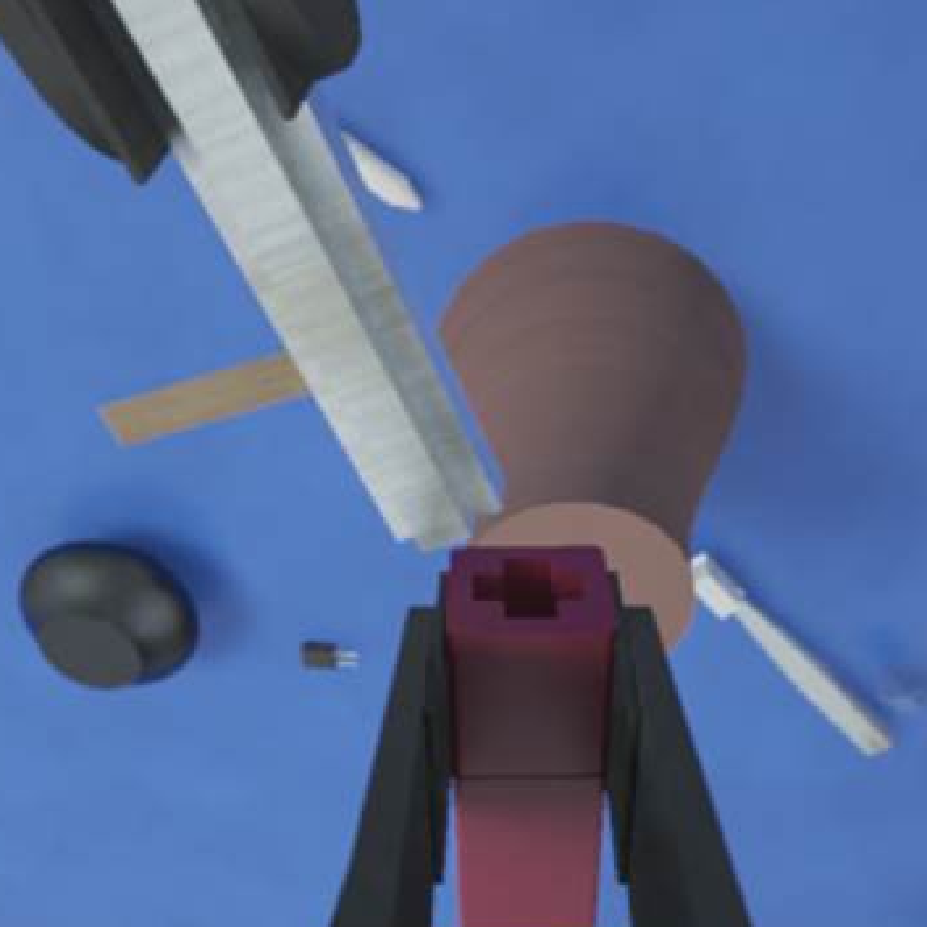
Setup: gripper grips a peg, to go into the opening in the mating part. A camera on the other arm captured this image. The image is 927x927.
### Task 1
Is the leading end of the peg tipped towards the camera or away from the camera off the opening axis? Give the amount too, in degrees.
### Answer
Away, 7.5°
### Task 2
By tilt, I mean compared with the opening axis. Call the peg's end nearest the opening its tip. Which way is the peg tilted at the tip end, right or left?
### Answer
Right
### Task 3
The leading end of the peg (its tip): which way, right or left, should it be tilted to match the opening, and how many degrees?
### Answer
Left, 21.2°
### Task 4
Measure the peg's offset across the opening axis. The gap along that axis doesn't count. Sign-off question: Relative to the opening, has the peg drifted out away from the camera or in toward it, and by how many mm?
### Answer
Out away from the camera, 4 mm
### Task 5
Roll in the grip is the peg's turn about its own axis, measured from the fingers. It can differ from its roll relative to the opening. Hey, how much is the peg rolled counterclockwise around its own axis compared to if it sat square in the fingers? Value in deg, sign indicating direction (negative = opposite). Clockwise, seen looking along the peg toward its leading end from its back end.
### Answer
0.0
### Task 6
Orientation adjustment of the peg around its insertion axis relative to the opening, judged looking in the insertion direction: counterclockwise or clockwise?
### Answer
counterclockwise
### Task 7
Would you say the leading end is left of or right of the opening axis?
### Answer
Left
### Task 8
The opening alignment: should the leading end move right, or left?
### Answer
Right
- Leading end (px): (451,510)
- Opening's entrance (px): (529,586)
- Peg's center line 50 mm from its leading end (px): (202,32)
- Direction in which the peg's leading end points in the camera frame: [0.37, 0.68, 0.63]
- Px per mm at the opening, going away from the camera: 4.8
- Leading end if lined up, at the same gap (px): (529,525)
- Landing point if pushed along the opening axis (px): (453,571)
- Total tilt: 22.5°
